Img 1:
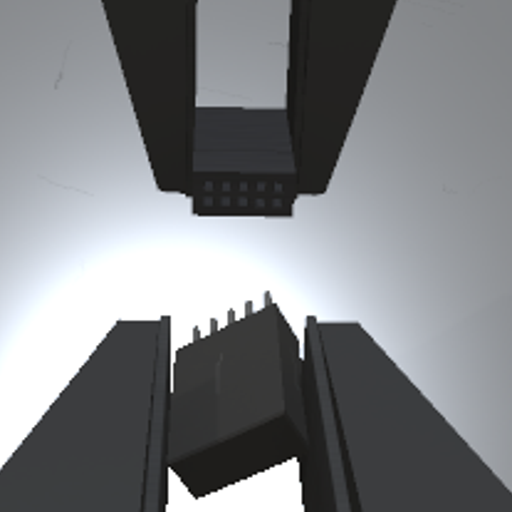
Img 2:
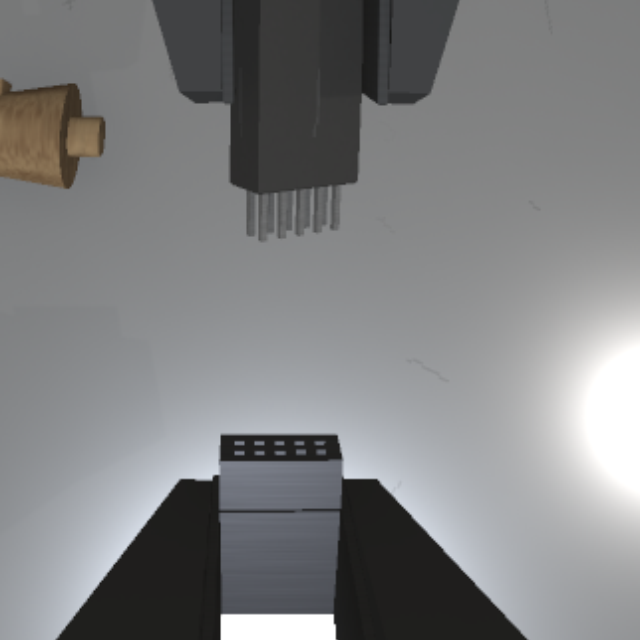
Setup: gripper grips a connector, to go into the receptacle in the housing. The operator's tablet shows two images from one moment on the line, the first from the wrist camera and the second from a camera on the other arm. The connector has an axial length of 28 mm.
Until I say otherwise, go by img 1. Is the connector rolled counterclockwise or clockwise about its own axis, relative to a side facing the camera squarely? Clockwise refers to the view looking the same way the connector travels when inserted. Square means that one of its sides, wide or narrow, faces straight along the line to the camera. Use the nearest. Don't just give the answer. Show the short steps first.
Across its tip, its midline runs from [198, 337] to [274, 300]
Square to the camera, that would run from [192, 319] to [279, 317]
So it's rolled about 28° counterclockwise
So: counterclockwise

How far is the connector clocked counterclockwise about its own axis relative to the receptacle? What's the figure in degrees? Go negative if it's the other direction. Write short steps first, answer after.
Across its tip, its midline runs from [198, 337] to [274, 300]
Matched to the receptacle, that would run from [192, 318] to [279, 319]
So it's rolled about 31° counterclockwise
So: 31

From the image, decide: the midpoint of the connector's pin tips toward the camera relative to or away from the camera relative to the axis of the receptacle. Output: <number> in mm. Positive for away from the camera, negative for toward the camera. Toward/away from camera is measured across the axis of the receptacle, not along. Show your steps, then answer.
Img 1: tip at [236, 318], receptacle at [243, 194]
Img 2: tip at [293, 232], receptacle at [280, 447]
Let g be the gap along the axis, d the offset away from img 1's camera, and s the offset to the right in img 1
s ≈ -1.6 mm
In img 1 it looks 15.5 mm out along the axis: 0.47 g + 0.88 d + 0.01 s = 15.5
In img 2 it looks 25.0 mm out along the axis: 0.89 g + 0.45 d - 0.05 s = 25.0
Solving: g = 26.1 mm, d = 3.7 mm
So: 3.7

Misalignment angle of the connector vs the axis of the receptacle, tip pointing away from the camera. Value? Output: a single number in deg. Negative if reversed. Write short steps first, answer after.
Tip at [236, 318]
20 mm back along its center line: [237, 414]
If it were straight, that would be at [238, 424]
The difference has a component of 10.6 px toward the camera
At about 6.9 px/mm, that's 10.6 / 6.9 = 1.5 mm
Its tail end leans asin(1.5 / 20) = 4° that way, so its tip points away from the camera
So: 4

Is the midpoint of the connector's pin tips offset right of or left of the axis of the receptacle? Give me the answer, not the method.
left

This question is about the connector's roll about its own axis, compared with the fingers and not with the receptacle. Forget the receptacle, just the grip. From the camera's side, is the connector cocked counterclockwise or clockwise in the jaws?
counterclockwise

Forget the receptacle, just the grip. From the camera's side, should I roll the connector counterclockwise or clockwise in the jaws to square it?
clockwise
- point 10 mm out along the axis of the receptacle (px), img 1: [244, 229]
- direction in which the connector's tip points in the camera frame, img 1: [0.02, -0.37, 0.93]
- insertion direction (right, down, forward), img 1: [0.02, -0.44, 0.90]
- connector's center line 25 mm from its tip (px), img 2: [298, 17]
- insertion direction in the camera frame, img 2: [0.00, 0.94, 0.34]
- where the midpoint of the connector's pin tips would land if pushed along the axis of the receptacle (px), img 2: [289, 434]
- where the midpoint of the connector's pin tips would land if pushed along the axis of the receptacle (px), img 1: [233, 215]
